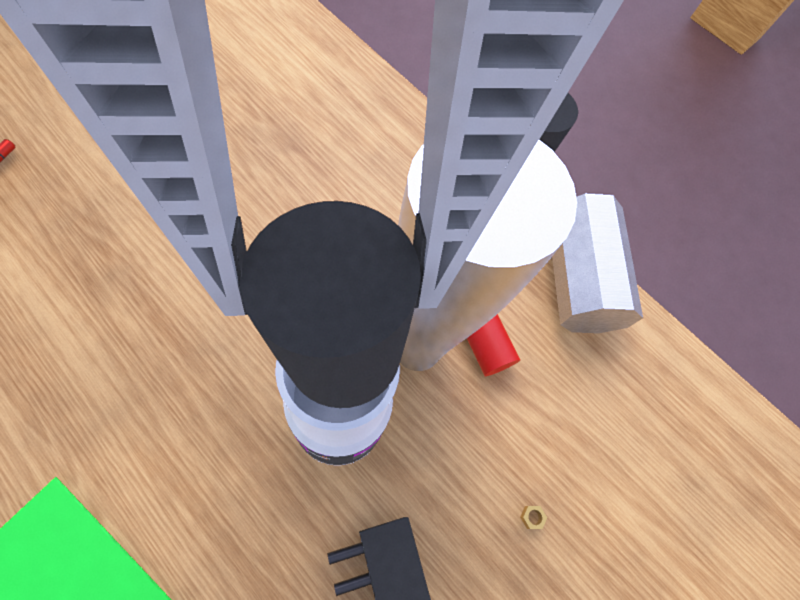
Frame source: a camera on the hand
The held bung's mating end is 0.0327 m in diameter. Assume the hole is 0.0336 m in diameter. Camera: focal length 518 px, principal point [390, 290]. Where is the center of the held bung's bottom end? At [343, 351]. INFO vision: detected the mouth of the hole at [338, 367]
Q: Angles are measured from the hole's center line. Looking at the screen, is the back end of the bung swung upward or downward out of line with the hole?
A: upward
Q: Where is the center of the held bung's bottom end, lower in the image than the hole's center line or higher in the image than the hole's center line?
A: Lower
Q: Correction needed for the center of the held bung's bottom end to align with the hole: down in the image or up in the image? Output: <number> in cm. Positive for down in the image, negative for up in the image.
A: -0.20
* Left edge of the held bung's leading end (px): [286, 351]
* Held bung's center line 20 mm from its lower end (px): [338, 319]
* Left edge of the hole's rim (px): [283, 366]
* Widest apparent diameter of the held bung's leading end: 115 px
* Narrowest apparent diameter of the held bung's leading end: 106 px
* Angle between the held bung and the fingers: 19°
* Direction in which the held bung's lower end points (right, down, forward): [-0.02, 0.47, 0.88]
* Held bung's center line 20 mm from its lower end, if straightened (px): [344, 327]
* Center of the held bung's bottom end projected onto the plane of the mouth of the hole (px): [343, 373]
